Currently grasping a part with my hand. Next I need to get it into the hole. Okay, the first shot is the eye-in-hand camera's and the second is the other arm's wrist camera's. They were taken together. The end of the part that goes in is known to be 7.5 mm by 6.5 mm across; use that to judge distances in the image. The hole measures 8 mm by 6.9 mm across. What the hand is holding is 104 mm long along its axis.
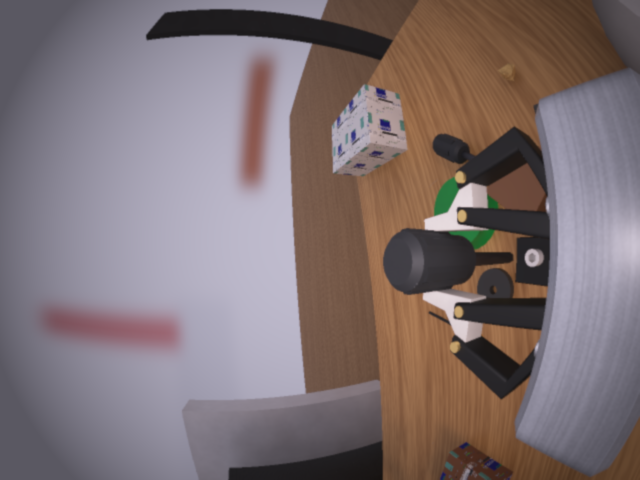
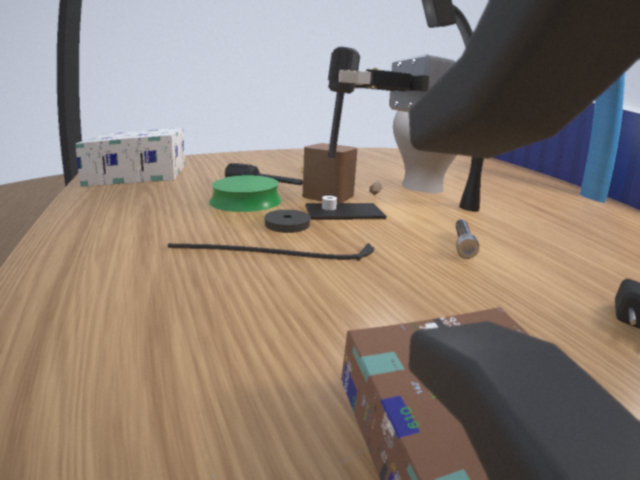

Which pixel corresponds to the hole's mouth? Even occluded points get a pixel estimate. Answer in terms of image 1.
[532, 257]
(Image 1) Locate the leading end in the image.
[509, 257]
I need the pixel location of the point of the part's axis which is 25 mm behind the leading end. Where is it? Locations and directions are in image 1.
[493, 258]
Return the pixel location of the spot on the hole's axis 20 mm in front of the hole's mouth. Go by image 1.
[521, 259]
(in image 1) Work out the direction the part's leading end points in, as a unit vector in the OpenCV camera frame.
[0.93, 0.03, 0.37]
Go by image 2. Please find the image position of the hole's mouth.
[329, 197]
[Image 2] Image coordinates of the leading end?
[331, 157]
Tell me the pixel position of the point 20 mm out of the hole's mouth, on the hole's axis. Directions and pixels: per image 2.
[330, 177]
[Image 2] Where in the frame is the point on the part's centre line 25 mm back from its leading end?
[335, 131]
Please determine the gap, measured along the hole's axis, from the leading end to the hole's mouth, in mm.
39
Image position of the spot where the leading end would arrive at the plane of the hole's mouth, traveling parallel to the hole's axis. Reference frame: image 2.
[328, 197]
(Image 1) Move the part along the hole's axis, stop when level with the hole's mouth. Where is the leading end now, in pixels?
[531, 255]
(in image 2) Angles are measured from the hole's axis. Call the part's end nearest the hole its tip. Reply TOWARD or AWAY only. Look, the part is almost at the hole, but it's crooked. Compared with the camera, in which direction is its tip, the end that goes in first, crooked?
TOWARD
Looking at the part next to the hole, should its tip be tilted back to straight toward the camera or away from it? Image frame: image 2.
Its tip should be tilted back away from the camera.
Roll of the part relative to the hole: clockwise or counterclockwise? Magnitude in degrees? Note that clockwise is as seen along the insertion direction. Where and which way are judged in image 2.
Can't tell exactly from this view: somewhere between 15 degrees clockwise and 15 degrees counterclockwise. I'd look again from closer, or from another side.
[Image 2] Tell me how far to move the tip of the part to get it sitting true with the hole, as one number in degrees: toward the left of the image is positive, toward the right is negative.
-4°
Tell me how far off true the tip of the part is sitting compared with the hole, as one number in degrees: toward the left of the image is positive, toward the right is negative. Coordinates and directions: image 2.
4°
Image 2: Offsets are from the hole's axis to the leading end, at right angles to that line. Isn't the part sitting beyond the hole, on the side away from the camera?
Yes
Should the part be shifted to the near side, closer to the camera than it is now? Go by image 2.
Yes
